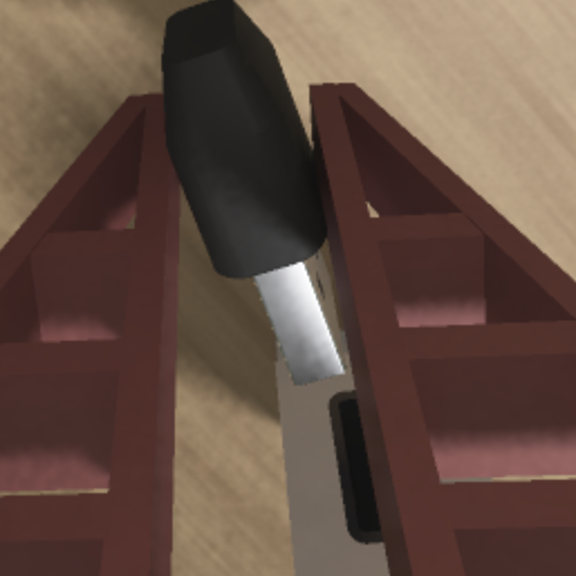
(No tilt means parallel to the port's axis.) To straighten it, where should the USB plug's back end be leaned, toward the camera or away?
It should be leaned toward the camera.

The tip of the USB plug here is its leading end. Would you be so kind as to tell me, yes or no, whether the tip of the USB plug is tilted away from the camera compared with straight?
No

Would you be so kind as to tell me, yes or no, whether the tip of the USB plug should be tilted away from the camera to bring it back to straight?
Yes

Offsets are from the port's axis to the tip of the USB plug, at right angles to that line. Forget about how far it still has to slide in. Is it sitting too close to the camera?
No

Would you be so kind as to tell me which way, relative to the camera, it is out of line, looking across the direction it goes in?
Away from the camera

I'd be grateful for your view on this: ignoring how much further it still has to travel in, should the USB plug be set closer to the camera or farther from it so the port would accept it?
closer

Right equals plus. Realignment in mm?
3 mm

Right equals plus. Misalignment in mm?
-3 mm

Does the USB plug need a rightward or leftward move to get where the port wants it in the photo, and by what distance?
Rightward, 3 mm

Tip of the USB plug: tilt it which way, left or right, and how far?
10° to the left
